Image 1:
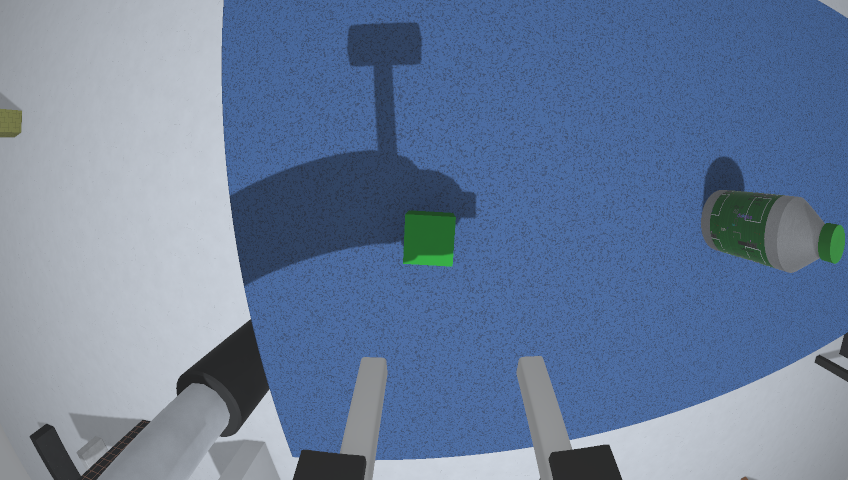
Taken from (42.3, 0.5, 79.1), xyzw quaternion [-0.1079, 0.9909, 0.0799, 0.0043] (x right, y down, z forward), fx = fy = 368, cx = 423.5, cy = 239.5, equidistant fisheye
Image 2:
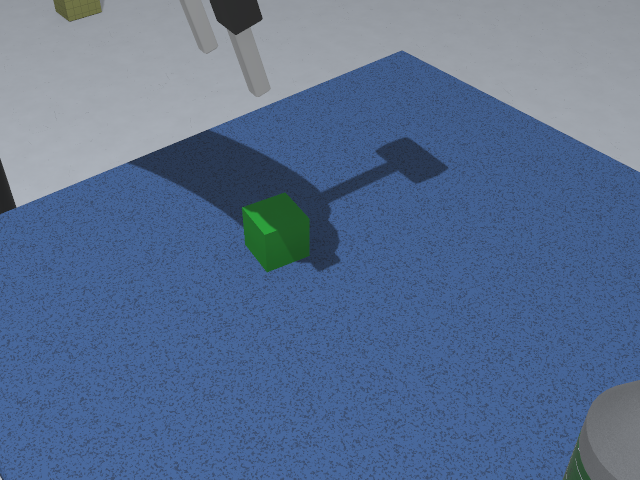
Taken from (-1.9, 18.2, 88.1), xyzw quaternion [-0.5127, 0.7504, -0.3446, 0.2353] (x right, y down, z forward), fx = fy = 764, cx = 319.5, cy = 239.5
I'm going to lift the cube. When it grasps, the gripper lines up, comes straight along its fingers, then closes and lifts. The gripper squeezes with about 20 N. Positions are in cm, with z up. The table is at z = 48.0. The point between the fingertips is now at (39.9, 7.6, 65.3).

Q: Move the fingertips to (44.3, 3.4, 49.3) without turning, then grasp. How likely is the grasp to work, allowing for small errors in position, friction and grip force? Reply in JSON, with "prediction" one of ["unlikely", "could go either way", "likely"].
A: {"prediction": "unlikely"}

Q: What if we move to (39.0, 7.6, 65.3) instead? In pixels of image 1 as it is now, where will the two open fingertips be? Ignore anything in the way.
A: (408, 367) and (536, 365)

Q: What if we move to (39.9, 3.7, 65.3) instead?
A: (406, 276) and (544, 275)
